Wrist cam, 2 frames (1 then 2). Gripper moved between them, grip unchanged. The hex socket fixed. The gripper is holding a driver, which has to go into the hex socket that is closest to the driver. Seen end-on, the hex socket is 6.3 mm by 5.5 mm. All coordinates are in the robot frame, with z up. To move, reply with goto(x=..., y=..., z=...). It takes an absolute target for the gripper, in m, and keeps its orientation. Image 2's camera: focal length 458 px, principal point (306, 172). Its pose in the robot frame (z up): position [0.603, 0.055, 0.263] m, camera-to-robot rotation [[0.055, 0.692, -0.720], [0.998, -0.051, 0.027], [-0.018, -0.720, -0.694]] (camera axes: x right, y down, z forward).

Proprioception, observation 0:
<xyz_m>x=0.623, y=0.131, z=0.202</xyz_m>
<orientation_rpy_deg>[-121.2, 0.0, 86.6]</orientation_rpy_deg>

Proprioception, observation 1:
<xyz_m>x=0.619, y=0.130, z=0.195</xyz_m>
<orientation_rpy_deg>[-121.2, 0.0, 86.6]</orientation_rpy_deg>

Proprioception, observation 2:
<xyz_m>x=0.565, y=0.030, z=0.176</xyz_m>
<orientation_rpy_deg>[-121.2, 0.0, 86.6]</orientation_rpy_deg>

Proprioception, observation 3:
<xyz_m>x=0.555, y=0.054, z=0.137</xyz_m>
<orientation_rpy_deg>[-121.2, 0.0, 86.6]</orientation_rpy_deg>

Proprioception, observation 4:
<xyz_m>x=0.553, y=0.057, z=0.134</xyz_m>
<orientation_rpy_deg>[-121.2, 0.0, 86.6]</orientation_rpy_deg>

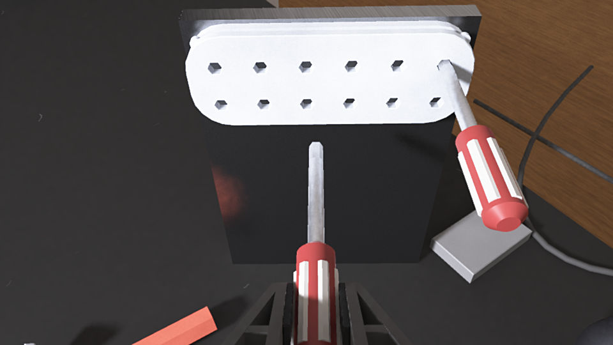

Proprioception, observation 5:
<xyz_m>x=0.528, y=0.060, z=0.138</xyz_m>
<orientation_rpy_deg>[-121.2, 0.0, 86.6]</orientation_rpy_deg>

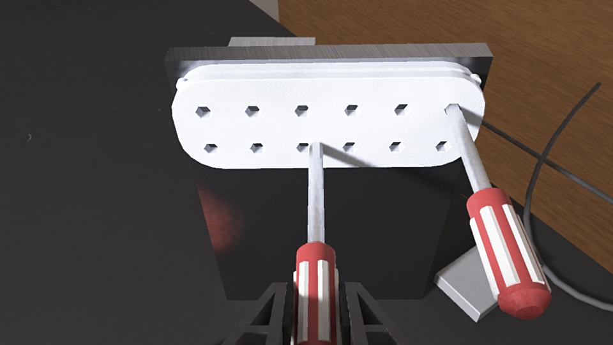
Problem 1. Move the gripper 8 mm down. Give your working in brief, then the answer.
Now at x=0.528, y=0.060, z=0.138
Move by x=0.000, y=0.000, z=-0.008
x: 0.528 + 0.000 = 0.528
y: 0.060 + 0.000 = 0.060
z: 0.138 - 0.008 = 0.130
=> goto(x=0.528, y=0.060, z=0.130)
